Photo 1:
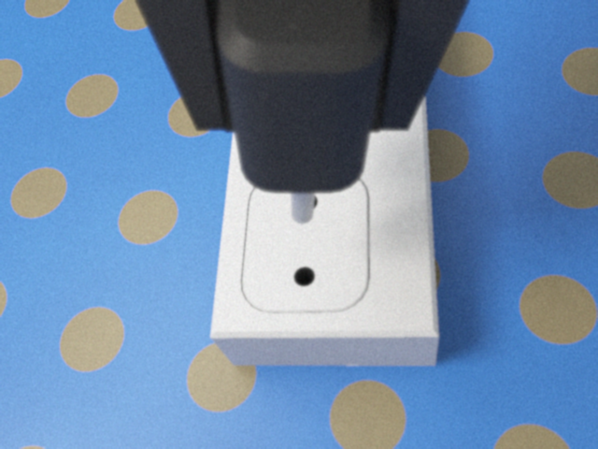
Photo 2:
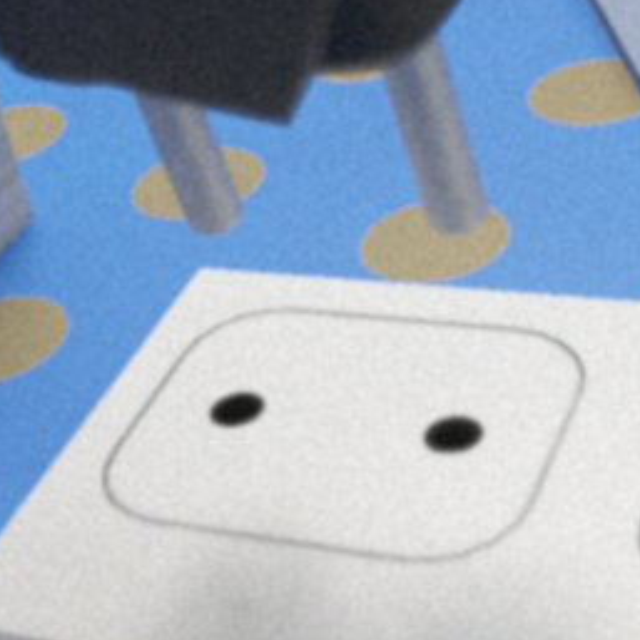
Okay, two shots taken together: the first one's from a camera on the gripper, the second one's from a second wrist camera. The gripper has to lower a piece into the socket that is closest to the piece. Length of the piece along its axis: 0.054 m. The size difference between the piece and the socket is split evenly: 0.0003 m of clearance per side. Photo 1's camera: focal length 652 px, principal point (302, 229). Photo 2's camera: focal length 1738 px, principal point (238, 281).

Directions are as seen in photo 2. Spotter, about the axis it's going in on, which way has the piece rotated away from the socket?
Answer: Counterclockwise
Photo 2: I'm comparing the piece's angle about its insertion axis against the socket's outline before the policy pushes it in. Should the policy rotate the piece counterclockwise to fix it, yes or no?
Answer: No.
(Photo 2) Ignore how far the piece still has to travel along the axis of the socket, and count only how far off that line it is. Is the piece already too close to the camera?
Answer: Yes
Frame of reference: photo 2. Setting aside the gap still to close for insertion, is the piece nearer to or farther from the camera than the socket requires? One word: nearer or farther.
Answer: nearer
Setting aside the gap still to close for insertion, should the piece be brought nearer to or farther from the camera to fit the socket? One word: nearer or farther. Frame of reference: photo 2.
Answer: farther
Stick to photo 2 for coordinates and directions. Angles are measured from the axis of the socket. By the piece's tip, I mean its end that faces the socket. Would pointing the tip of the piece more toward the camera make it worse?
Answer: No
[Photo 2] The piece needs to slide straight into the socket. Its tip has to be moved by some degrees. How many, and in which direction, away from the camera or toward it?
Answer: 6 degrees, toward the camera.
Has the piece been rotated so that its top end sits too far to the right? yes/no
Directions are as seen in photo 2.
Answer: no
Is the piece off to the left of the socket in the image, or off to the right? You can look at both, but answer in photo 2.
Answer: It's off to the right.
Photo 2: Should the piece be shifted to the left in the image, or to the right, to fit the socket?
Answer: It should be shifted to the left.
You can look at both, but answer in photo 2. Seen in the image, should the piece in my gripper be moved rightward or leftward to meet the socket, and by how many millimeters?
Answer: Leftward, 3 mm
